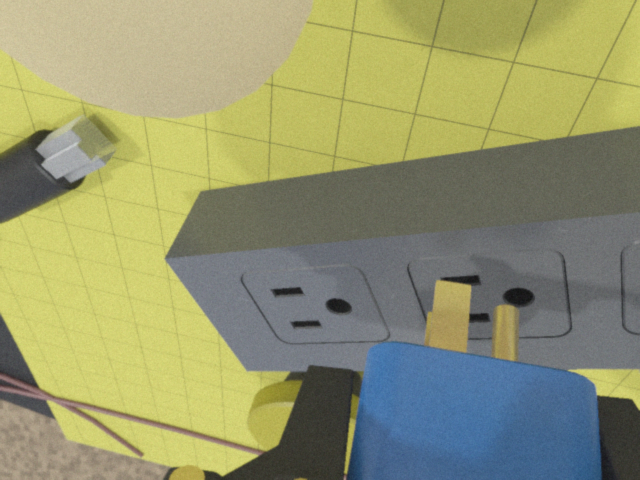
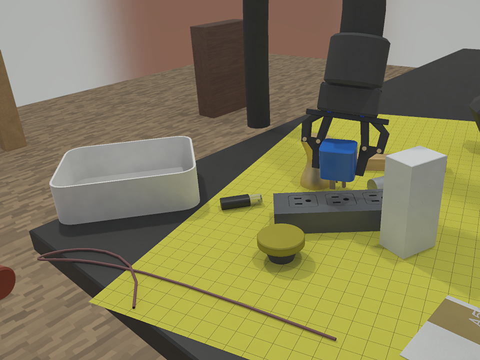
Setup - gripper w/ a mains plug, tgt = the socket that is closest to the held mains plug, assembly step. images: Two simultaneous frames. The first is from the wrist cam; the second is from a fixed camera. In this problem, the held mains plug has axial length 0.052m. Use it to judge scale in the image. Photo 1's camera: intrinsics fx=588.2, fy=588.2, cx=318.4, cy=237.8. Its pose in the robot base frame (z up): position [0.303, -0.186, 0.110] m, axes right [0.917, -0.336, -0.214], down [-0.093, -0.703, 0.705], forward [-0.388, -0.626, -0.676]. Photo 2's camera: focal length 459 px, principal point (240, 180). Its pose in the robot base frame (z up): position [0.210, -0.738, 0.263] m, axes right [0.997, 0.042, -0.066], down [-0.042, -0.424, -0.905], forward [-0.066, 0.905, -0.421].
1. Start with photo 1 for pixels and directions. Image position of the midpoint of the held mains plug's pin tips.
(475, 303)

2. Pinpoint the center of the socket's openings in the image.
(490, 299)

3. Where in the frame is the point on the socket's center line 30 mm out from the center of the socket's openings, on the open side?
(487, 427)

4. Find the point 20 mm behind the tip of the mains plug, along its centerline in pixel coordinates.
(468, 404)

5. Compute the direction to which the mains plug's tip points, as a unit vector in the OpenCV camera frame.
[0.20, -0.81, 0.55]

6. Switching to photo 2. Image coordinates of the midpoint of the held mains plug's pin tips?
(338, 186)

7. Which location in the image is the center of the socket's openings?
(340, 199)

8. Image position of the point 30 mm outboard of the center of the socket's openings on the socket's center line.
(341, 174)

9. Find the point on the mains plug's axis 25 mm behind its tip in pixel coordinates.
(338, 167)

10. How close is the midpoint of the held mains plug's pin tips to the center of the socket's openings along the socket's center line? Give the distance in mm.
10.5 mm

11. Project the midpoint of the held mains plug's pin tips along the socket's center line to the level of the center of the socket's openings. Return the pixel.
(338, 194)

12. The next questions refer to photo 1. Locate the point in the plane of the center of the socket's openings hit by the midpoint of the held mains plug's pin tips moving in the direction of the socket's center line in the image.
(476, 264)

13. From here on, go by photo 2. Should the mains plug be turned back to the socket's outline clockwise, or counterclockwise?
counterclockwise

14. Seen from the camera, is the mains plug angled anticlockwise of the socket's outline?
No

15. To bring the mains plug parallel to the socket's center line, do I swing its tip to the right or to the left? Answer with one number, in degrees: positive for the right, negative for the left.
-1.3

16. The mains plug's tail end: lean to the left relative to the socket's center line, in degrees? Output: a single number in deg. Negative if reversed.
1.3

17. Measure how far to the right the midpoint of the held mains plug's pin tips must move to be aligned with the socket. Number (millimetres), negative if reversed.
2.8

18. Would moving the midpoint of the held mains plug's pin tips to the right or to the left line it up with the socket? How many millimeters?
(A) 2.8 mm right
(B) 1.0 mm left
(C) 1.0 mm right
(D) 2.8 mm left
A

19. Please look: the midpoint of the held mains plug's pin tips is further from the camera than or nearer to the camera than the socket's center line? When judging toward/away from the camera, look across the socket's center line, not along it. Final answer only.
Further

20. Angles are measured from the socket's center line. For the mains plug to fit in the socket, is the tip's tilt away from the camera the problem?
Yes

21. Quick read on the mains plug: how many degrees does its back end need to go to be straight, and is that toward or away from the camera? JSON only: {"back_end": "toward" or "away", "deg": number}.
{"back_end": "away", "deg": 9.7}
